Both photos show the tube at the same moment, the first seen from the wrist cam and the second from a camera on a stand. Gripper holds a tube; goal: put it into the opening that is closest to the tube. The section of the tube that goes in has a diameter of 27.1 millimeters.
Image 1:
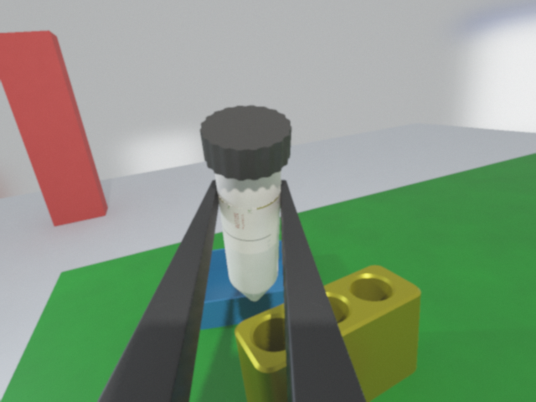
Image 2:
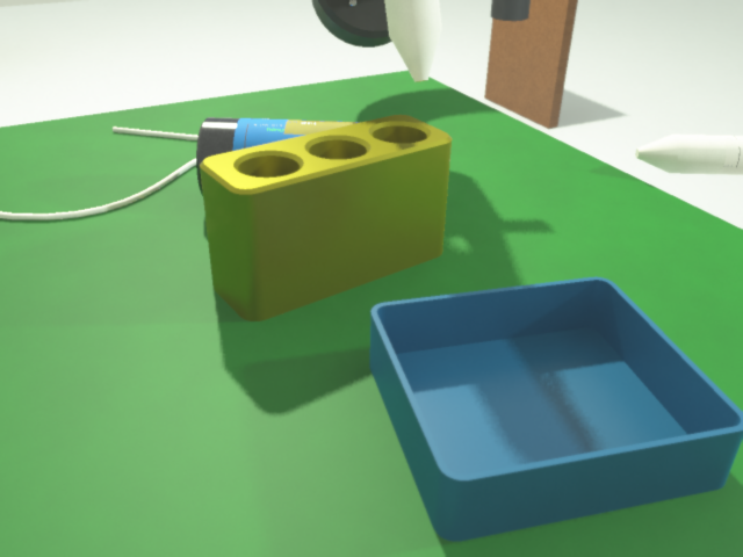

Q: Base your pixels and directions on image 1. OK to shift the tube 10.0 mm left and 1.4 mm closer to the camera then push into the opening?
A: No. That move goes the wrong way. Swing the tube's top 3.7° left and 22.6° farther from the camera, pivoting on its tip. Move the tube 10.0 mm right and 1.4 mm closer to the camera. Then slide it straight in.
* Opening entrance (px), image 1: (275, 331)
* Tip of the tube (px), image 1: (254, 296)
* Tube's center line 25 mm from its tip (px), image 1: (253, 271)
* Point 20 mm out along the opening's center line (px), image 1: (272, 305)
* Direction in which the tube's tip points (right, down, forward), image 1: [0.00, 0.75, 0.67]
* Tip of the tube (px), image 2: (421, 80)
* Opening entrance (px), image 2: (399, 131)
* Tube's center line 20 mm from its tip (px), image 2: (416, 40)
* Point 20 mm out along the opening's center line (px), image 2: (401, 95)
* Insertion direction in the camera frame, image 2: [-0.02, 0.85, 0.53]
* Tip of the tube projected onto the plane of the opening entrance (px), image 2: (418, 131)
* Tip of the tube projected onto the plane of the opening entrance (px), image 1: (259, 332)
